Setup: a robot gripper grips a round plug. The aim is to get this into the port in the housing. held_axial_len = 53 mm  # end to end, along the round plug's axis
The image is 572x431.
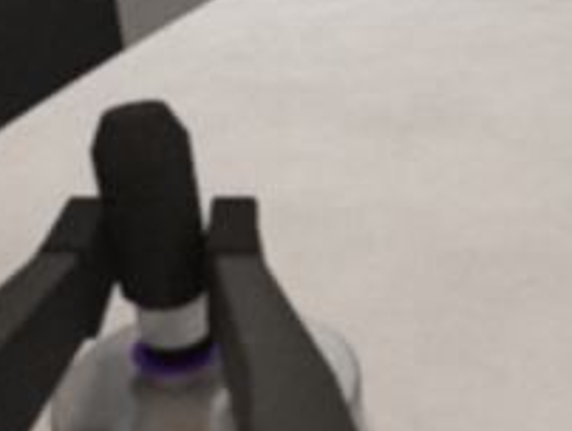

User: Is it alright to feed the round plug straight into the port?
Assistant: Yes. It's lined up and straight, so guide it straight in.
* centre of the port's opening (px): (178, 346)
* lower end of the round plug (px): (177, 336)
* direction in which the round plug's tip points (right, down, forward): [0.12, 0.91, 0.39]
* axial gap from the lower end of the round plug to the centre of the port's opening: 2.6 mm
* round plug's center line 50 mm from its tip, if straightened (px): (136, 124)
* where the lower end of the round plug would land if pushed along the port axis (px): (179, 345)
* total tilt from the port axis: 0.2 deg
